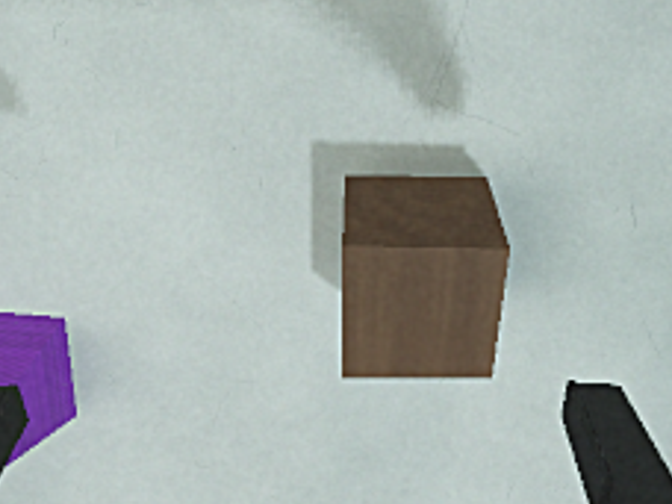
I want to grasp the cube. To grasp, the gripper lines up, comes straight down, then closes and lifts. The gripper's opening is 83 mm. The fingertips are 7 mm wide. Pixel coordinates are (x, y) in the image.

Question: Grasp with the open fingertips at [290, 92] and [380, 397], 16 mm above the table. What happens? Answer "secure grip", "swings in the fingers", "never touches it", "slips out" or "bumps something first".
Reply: slips out
